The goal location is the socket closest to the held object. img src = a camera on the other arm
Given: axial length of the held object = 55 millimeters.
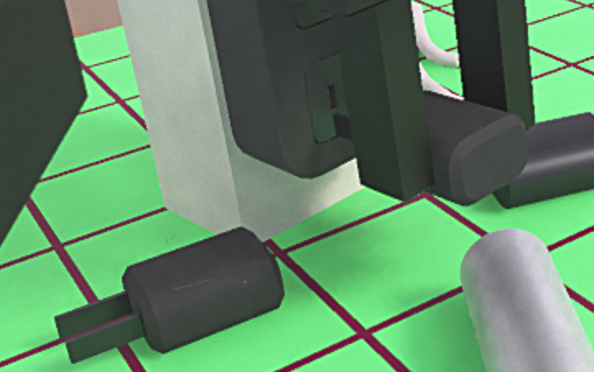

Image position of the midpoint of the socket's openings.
(350, 89)

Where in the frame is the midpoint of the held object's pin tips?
(353, 115)

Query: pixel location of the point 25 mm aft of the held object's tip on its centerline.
(413, 135)

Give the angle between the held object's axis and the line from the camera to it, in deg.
41.6

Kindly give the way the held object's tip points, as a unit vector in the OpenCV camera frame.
[-0.71, -0.20, 0.67]

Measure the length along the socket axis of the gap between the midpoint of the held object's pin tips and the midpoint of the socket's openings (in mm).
5.9

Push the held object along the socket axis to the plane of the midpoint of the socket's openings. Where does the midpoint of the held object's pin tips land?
(339, 110)

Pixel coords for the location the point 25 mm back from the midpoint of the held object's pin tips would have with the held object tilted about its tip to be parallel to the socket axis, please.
(415, 137)

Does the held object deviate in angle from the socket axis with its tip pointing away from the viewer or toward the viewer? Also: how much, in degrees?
2.3 degrees away

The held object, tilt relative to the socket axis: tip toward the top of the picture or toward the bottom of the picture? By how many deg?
0.7 degrees down

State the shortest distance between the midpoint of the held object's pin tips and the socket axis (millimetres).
6.8
